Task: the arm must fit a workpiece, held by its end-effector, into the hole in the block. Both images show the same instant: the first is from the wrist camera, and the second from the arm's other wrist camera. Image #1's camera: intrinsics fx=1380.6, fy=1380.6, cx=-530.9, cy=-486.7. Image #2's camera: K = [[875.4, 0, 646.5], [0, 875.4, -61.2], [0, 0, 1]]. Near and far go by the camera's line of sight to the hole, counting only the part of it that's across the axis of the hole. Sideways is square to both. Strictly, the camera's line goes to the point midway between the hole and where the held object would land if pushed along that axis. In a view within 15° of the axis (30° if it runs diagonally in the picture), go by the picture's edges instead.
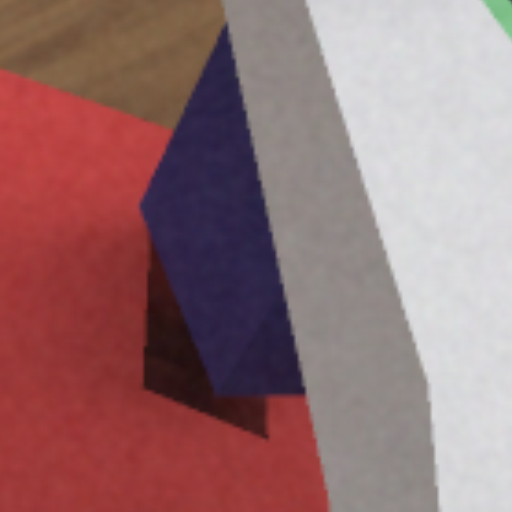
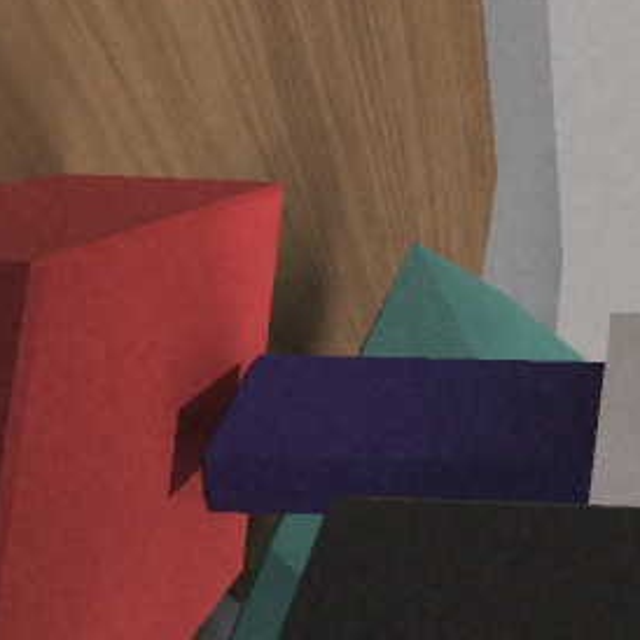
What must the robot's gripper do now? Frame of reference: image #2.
Turn the workpiece 24° clockwise, as seen from its tail end. Then push it straight in.
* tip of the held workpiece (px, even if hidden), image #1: [219, 301]
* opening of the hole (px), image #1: [205, 315]
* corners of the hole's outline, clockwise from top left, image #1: [151, 206], [264, 248], [268, 440], [142, 388]
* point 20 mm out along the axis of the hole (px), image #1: [313, 137]
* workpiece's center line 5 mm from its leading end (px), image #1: [243, 259]
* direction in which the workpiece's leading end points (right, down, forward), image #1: [0.01, 0.83, 0.56]
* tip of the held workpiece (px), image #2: [227, 428]
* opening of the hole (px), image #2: [207, 424]
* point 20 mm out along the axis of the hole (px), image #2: [432, 432]
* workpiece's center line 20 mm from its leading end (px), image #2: [451, 432]
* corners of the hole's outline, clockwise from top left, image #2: [178, 409], [241, 361], [232, 438], [167, 500]
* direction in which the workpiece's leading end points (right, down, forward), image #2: [-1.00, -0.04, -0.04]
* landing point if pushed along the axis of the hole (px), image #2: [208, 427]
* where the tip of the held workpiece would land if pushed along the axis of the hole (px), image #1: [211, 314]
